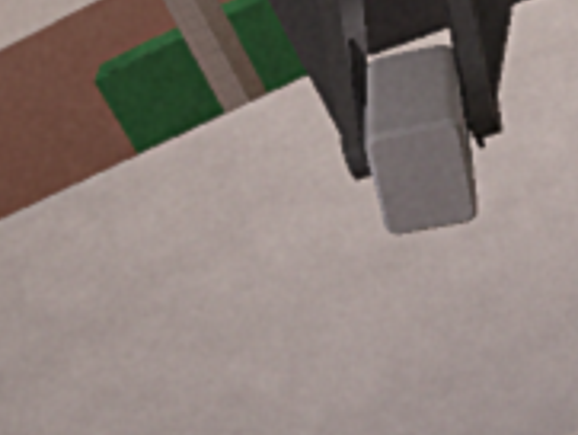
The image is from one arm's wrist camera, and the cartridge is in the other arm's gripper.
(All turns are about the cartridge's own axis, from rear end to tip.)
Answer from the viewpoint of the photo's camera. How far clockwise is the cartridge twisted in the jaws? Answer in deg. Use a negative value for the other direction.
10
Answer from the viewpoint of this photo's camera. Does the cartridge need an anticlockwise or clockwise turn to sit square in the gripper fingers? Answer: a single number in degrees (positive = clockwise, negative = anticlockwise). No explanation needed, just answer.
-10
